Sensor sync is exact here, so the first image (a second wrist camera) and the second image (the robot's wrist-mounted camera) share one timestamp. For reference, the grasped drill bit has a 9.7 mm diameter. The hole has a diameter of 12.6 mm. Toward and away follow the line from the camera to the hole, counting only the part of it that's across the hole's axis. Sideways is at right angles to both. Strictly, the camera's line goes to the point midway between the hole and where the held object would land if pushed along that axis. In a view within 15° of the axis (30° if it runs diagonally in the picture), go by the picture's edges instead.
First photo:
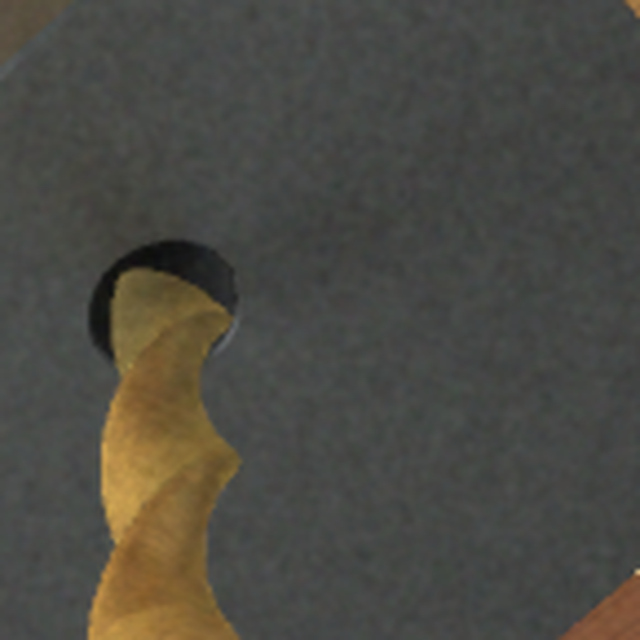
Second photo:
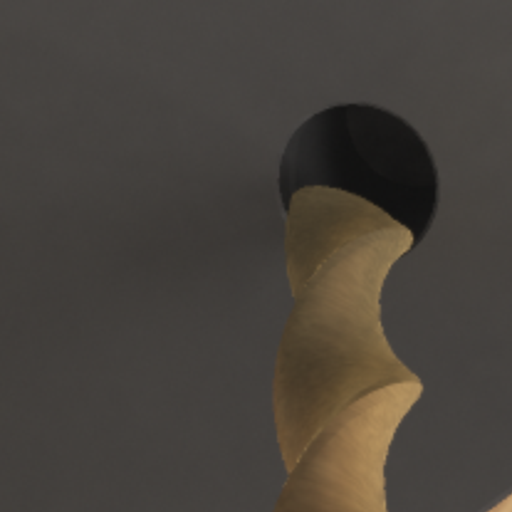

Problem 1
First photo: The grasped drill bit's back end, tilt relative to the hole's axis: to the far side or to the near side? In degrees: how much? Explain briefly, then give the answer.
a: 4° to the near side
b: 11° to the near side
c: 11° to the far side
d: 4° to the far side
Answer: Leading end at (171, 302)
30 mm back along its center line: (170, 477)
If it were straight, that would be at (267, 518)
The difference has a component of 68.7 px to the near side
At about 12.06 px/mm, that's 68.7 / 12.06 = 5.7 mm
Its back end leans asin(5.7 / 30) = 11° that way, so its leading end points to the far side
Answer: b
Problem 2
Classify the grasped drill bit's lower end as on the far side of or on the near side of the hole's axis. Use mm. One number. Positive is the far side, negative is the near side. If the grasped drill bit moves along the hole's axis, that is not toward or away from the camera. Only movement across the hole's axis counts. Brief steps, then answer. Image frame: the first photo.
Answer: The first photo: leading end at (171, 302), hole at (165, 310)
The second photo: leading end at (348, 221), hole at (355, 184)
Let g be the gap along the axis, d the offset away from the first photo's camera, and s the offset to the right in the first photo
s ≈ 0.7 mm
In the first photo it looks -0.4 mm out along the axis: 0.53 g + 0.85 d = -0.4
In the second photo it looks 2.4 mm out along the axis: 0.33 g - 0.46 d + 0.83 s = 2.4
Solving: g = 2.6 mm, d = -2.1 mm
Answer: -2.1
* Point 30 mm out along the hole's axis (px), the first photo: (258, 522)
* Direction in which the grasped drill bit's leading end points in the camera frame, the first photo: [0.01, -0.20, 0.98]
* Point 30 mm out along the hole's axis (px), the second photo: (253, 300)
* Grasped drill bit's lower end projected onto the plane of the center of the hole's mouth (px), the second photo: (356, 212)
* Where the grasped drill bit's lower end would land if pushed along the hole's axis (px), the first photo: (165, 287)
